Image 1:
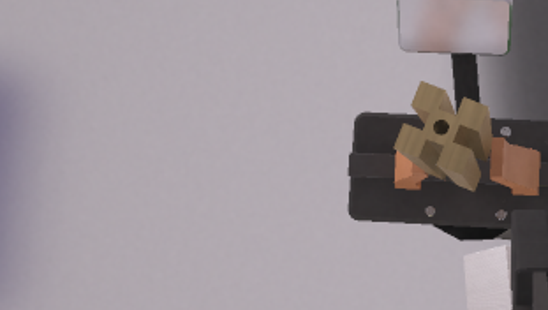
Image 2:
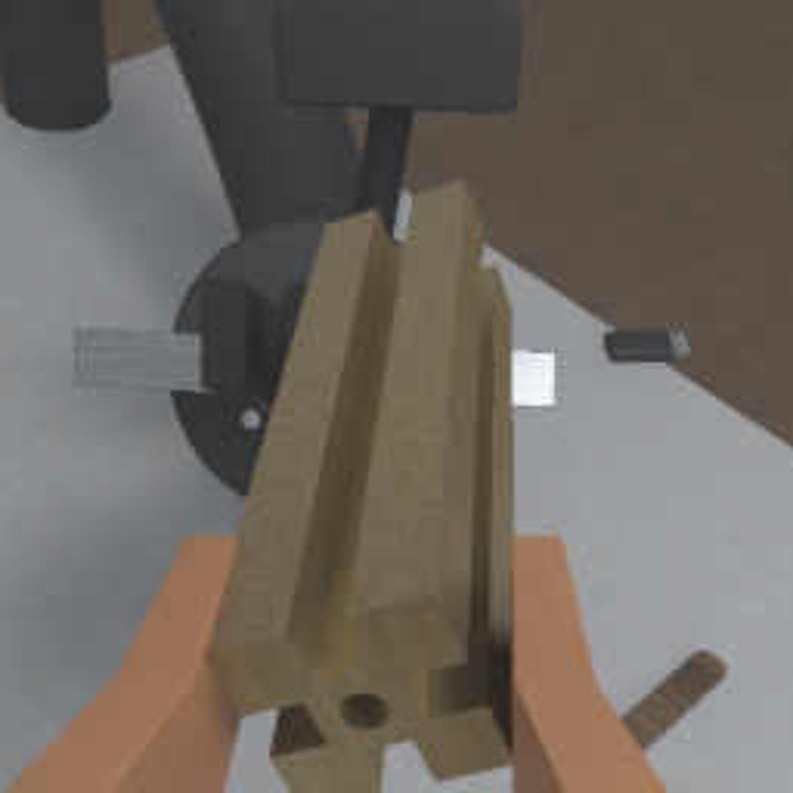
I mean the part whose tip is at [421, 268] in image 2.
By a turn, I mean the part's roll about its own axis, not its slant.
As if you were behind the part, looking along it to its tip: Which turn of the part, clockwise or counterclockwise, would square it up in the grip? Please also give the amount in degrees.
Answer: clockwise, 18°

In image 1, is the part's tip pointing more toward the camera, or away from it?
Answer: toward

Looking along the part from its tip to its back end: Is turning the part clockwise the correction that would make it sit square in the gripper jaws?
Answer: no

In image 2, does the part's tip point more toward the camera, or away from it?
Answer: away

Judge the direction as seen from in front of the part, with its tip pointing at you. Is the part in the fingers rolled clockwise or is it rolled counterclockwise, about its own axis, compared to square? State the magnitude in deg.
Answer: clockwise, 18°

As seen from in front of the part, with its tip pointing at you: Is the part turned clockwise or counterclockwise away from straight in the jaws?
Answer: clockwise
